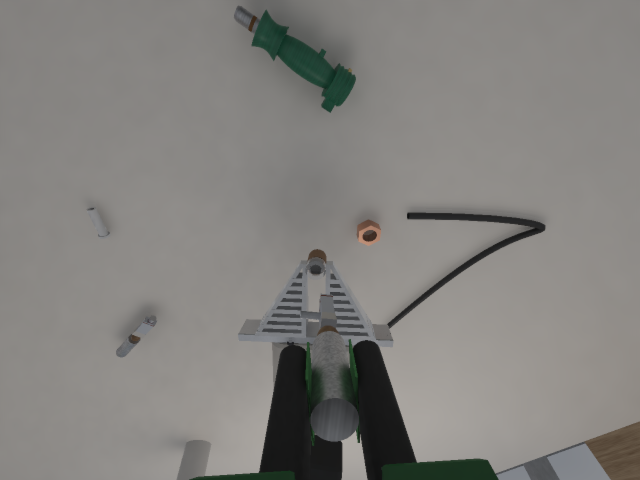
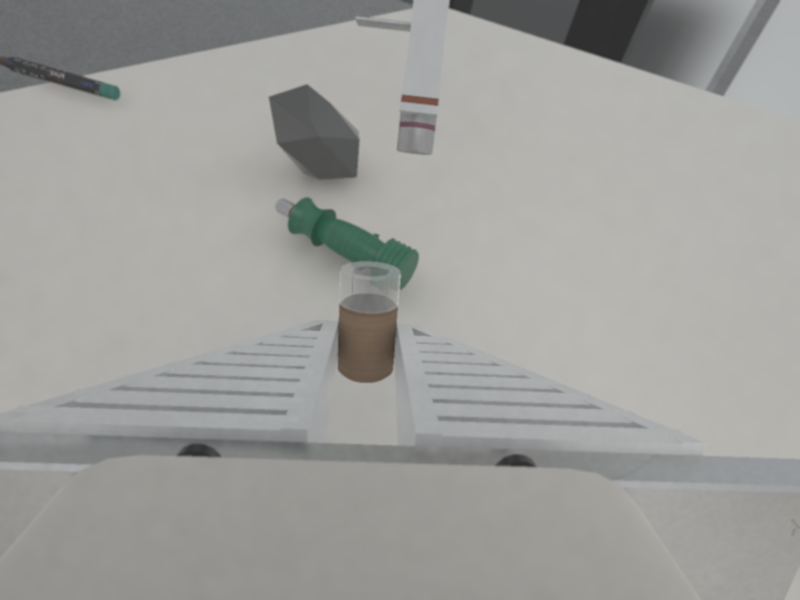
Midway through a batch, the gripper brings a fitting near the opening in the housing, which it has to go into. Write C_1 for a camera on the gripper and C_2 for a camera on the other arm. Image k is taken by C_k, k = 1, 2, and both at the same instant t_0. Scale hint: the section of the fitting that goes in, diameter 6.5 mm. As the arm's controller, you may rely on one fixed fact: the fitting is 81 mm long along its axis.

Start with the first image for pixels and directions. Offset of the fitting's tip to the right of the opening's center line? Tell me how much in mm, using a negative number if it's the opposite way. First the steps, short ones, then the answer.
Tip at (325, 300), opening at (315, 270)
Gap along the axis ≈ 24.8 mm
Pushed straight in, it lands at (326, 281)
Its miss has a component of 11.6 px to the right
Scale that way ≈ 1.61 px/mm
Offset = 11.6 / 1.61 = 7.2 mm
Answer: 7.2

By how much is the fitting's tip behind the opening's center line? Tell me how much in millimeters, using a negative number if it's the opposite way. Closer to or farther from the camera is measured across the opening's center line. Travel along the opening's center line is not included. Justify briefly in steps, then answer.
The first image: tip at (325, 300), opening at (315, 270)
The second image: tip at (414, 152), opening at (370, 270)
Let g be the gap along the axis, d the offset away from the first image's camera, and s the offset to the right in the first image
s ≈ 7.2 mm
In the first image it looks 15.2 mm out along the axis: 0.39 g + 0.92 d - 0.05 s = 15.2
In the second image it looks 21.5 mm out along the axis: 0.95 g - 0.31 d - 0.02 s = 21.5
Solving: g = 24.9 mm, d = 6.4 mm
Answer: 6.4

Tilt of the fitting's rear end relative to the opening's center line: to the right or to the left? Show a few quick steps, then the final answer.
Tip at (325, 300)
50 mm back along its center line: (329, 351)
If it were straight, that would be at (322, 368)
The difference has a component of 5.4 px to the right
At about 2.76 px/mm, that's 5.4 / 2.76 = 2.0 mm
Its rear end leans asin(2.0 / 50) = 2° that way, so its tip points to the left
Answer: Right

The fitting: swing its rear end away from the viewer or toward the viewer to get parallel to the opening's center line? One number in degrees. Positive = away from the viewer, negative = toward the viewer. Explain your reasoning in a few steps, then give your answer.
If it were straight, the fitting would be seen about 29° from end-on
It's seen about 21° from end-on
Its rear end leans 29 - 21 = 8° toward the viewer, so its tip points away from the viewer
Answer: 8
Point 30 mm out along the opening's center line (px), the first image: (312, 293)
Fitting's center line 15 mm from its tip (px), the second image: (424, 63)
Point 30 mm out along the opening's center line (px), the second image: (378, 118)
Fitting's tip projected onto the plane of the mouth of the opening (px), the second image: (404, 282)

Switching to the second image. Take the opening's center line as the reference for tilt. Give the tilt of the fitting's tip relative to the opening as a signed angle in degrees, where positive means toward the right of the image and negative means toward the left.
-2°

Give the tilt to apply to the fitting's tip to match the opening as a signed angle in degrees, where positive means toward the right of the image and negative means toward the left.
+2°
